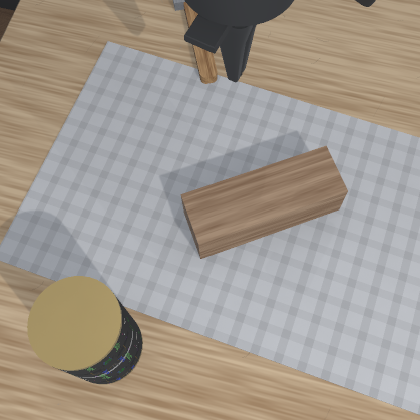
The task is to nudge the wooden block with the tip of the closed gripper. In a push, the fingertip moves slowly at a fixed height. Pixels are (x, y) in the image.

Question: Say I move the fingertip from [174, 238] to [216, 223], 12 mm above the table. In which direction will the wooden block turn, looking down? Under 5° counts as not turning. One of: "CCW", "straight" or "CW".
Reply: straight
